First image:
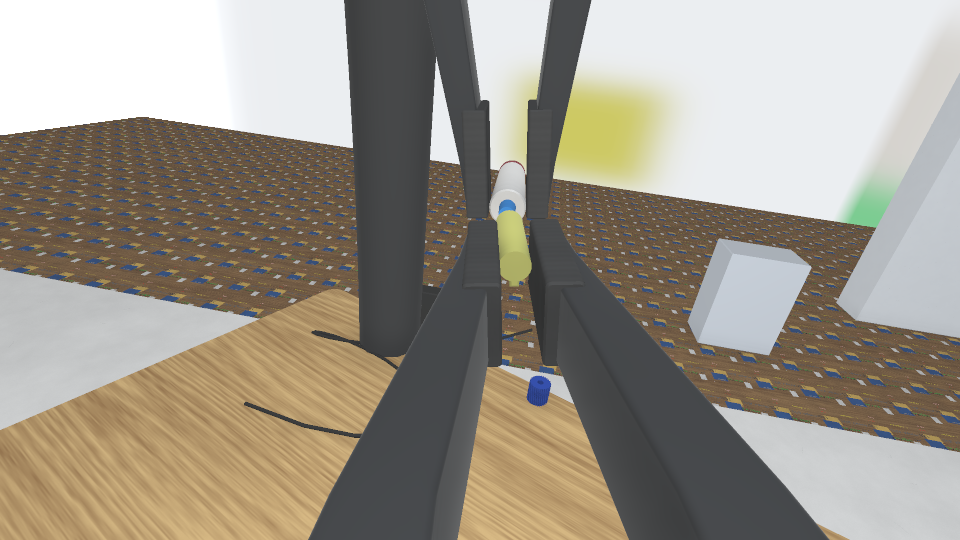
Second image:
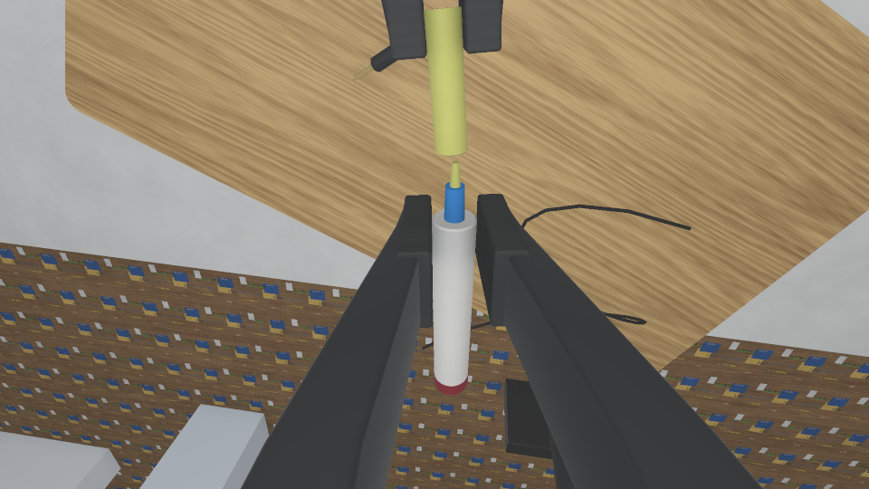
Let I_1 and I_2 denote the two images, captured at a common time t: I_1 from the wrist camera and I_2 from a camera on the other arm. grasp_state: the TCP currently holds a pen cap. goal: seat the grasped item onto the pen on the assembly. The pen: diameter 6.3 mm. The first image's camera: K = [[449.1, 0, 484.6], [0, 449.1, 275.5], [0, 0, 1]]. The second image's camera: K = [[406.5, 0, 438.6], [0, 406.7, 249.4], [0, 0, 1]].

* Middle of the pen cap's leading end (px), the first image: (509, 222)
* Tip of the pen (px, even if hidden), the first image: (505, 220)
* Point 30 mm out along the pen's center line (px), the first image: (502, 248)
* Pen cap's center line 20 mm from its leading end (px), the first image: (512, 246)
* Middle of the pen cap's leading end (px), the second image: (451, 151)
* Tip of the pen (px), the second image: (455, 162)
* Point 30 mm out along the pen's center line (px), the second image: (458, 42)
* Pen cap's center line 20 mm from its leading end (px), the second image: (446, 72)
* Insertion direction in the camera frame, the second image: [0.00, 0.81, 0.59]
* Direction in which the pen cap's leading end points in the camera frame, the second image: [0.08, 0.85, 0.51]
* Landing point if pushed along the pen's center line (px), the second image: (451, 162)
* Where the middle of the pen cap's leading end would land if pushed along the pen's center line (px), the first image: (509, 220)
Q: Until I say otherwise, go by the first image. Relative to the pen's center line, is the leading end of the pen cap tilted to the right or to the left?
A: Left
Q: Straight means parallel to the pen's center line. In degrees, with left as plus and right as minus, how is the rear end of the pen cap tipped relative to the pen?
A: -4°
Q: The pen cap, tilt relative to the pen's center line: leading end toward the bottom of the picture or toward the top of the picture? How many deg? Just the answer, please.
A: 5° up
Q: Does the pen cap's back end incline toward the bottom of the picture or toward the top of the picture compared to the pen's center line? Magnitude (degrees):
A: 5° down
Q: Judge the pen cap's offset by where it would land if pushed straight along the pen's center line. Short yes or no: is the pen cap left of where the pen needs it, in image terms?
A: No
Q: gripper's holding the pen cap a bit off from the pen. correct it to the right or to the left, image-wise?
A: to the left
